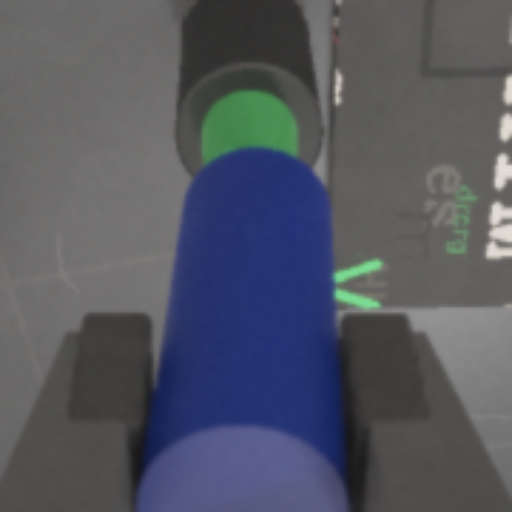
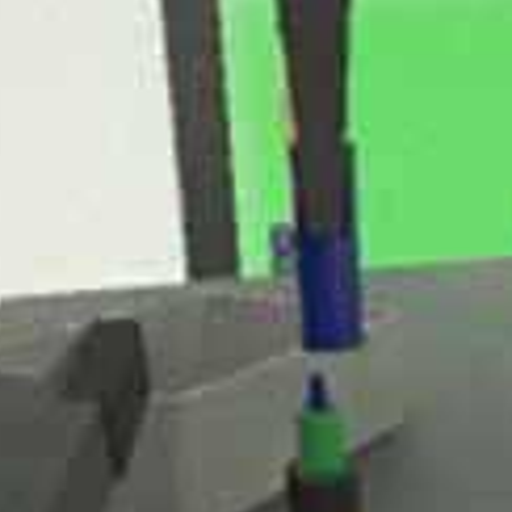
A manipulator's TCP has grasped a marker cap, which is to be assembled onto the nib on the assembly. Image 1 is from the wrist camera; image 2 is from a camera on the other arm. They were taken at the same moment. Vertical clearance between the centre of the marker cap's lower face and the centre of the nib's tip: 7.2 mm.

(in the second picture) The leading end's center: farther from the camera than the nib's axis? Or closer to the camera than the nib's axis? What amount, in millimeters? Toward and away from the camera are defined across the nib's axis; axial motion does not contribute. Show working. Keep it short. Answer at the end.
The second picture: leading end at [332, 346], nib at [316, 373]
The first picture: leading end at [256, 214], nib at [253, 223]
Let g be the gap along the axis, d the offset away from the second picture's camera, and s the offset to the right in the second picture
s ≈ 4.7 mm
In the second picture it looks 6.9 mm out along the axis: 0.96 g + 0.27 d = 6.9
In the first picture it looks 0.4 mm across the axis (right is positive): -1.0 d + 0.03 s = 0.4
Solving: g = 7.3 mm, d = -0.3 mm
Answer: Closer, 0.3 mm
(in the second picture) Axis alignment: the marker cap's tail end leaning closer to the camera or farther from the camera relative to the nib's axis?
Farther
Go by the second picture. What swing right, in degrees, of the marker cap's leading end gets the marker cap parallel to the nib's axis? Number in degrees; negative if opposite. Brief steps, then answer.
Leading end at [332, 346]
20 mm back along its center line: [328, 270]
If it were straight, that would be at [328, 271]
The difference has a component of 0.1 px right
At about 3.87 px/mm, that's 0.1 / 3.87 = 0.0 mm
Its tail end leans asin(0.0 / 20) = 0° that way
Answer: 0
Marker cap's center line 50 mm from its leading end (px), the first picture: [243, 492]
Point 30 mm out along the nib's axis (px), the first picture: [259, 359]
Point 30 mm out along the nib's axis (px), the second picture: [309, 261]
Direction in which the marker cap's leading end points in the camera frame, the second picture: [0.04, 0.97, 0.25]
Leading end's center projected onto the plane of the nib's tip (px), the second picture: [334, 372]
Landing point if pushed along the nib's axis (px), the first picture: [255, 187]
